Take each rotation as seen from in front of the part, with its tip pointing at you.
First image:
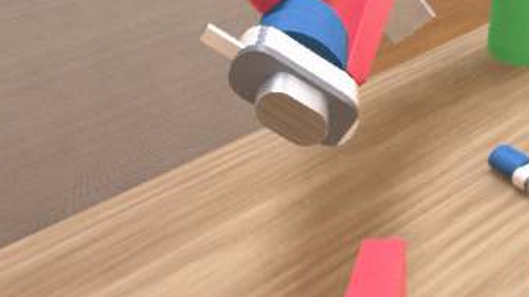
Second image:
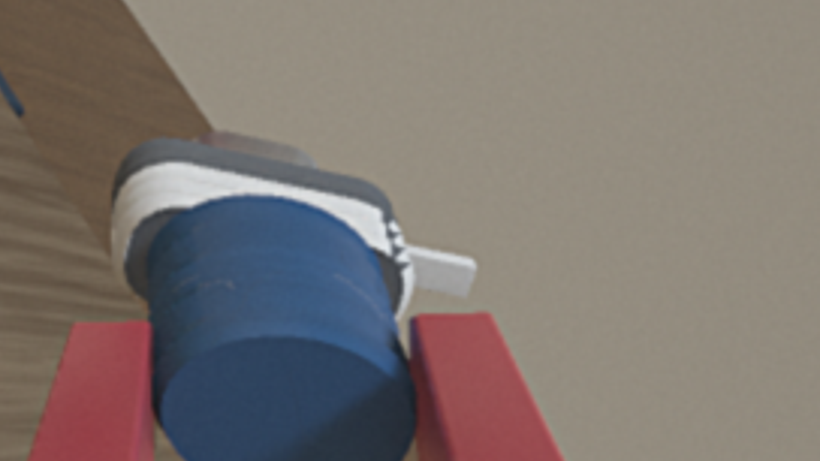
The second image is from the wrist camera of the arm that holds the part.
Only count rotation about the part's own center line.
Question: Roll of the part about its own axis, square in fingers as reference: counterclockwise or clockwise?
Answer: Counterclockwise

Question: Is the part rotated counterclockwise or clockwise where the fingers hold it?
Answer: Counterclockwise
